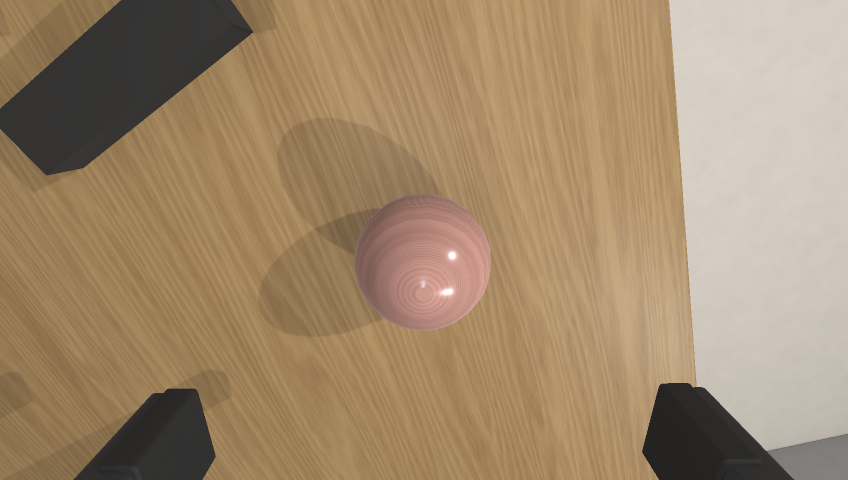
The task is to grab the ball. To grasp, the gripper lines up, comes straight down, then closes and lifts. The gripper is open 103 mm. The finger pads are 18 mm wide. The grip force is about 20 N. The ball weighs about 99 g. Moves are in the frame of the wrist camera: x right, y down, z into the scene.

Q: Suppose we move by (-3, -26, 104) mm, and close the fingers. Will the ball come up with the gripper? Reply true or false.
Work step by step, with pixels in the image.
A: Open fingertips: (320, 273) and (521, 271)
Their height above the table: 35 mm
Way in: clear.
The fingers overlap it by 33 mm from their tips.
Width at the pads: 67 mm
Once gripped, the pads press on it about 5° from head-on.
Weight: about 99 g
Center of mass: (422, 261), 6 mm horizontally from the middle of where it's gripped
The pads can hold that.
Answer: true

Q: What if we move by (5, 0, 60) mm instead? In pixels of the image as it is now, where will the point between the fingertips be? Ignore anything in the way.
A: (440, 347)

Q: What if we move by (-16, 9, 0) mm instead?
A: (360, 461)

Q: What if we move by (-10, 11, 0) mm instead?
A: (387, 468)

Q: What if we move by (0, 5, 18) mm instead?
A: (427, 406)

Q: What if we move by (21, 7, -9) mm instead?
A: (526, 473)
